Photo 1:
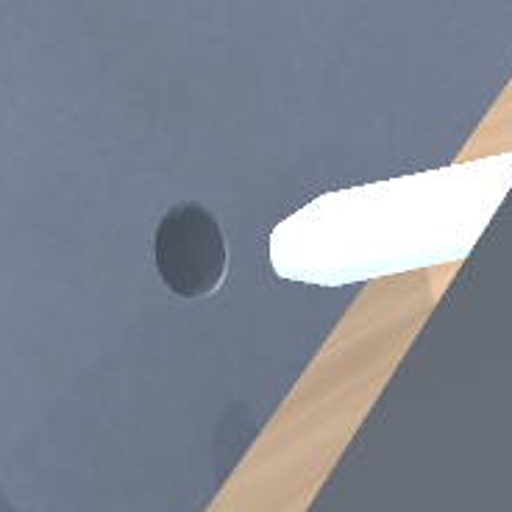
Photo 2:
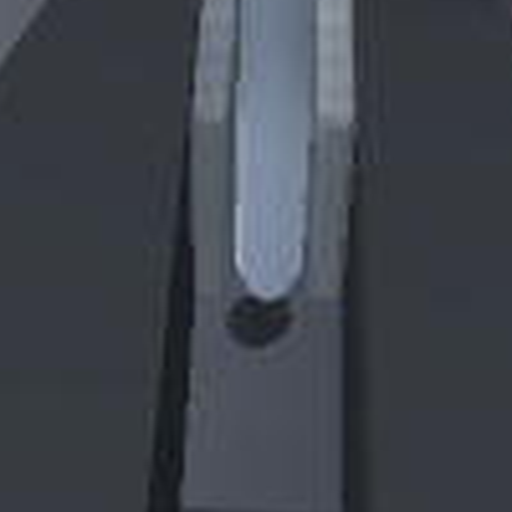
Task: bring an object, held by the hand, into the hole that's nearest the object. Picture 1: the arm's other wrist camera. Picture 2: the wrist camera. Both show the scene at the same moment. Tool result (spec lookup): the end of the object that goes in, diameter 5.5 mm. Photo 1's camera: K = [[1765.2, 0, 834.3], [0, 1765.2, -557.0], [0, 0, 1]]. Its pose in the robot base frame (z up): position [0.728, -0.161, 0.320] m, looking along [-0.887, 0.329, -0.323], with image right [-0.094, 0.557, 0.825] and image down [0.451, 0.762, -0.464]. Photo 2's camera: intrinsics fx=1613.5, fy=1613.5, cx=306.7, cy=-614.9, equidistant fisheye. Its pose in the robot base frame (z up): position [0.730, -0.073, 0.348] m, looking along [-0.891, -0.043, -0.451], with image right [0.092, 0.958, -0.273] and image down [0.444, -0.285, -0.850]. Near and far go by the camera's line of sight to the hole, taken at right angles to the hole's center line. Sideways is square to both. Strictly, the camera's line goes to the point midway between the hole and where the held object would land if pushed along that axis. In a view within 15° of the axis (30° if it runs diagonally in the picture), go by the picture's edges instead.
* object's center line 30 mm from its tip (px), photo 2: (276, 37)
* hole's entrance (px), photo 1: (192, 250)
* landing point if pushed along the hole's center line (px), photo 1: (217, 278)
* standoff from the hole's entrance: 5.9 mm
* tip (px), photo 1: (282, 250)
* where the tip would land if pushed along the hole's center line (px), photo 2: (287, 316)
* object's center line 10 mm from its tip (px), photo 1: (427, 218)

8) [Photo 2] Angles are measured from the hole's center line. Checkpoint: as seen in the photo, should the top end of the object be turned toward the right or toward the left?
left

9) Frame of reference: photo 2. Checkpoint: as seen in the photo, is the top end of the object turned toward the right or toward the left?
right

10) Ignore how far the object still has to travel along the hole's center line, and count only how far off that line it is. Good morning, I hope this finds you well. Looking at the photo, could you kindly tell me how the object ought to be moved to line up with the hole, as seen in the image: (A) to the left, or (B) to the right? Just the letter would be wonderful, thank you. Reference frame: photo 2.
A

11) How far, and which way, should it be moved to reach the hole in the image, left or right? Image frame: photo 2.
2.3 mm left
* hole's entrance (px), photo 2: (259, 318)
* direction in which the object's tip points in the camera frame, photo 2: [-0.03, 0.94, 0.33]
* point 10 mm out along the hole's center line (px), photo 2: (224, 265)
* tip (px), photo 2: (268, 285)

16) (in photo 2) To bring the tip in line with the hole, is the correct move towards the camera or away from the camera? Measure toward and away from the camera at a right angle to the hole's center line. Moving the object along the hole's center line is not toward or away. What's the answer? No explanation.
away

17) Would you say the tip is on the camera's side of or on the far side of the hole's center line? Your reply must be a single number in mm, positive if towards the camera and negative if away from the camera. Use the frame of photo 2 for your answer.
1.3

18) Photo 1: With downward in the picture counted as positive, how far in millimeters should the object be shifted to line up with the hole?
-2.3 mm

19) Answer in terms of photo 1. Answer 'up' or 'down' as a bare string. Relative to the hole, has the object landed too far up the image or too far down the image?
down

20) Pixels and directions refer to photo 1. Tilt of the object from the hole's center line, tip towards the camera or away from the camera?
towards
